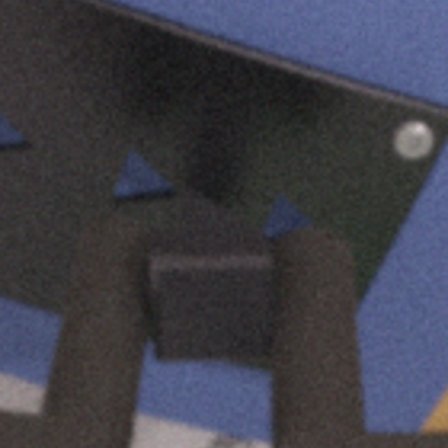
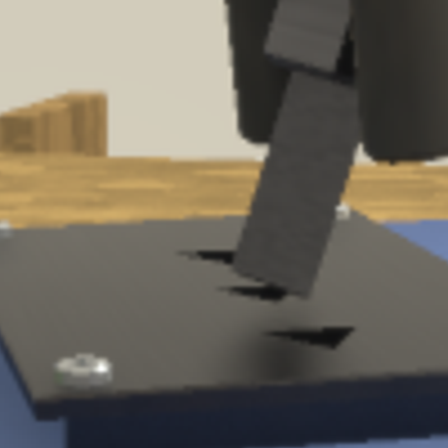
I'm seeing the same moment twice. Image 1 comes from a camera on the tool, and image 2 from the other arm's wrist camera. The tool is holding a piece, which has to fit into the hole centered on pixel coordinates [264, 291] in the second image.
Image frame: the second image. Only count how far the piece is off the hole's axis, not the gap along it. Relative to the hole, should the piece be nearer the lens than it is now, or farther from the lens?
Farther

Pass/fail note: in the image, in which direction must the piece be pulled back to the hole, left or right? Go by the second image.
Left

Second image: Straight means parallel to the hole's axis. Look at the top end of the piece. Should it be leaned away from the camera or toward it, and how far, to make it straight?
Toward the camera, 6 degrees

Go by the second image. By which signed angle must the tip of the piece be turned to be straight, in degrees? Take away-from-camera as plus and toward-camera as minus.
+6°

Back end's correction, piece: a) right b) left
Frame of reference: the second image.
b

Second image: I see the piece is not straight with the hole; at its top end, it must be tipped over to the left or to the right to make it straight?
It must be tipped to the left.
